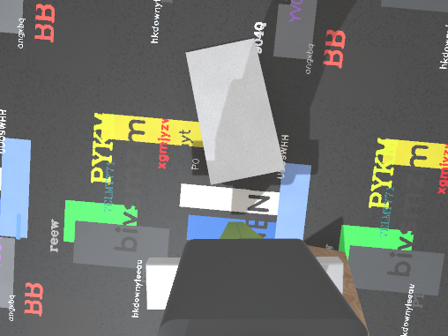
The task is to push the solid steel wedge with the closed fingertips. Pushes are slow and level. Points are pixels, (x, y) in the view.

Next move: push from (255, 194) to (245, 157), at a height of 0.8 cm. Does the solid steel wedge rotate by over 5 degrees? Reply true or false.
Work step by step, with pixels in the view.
In the view, it goes mostly up.
The center of mass is at (236, 125).
The push's line passes through the center of mass.
Pushing up, through the center of mass, slides it with almost no turn.
Answer: false
